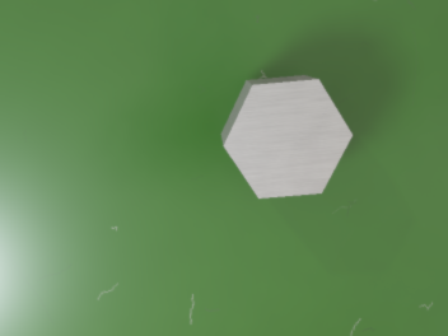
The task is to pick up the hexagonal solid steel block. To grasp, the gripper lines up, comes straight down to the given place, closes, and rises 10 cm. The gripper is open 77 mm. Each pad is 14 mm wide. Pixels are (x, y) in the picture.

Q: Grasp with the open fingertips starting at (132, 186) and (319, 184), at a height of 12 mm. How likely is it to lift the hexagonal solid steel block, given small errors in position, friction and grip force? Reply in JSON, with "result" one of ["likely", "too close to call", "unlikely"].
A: {"result": "unlikely"}
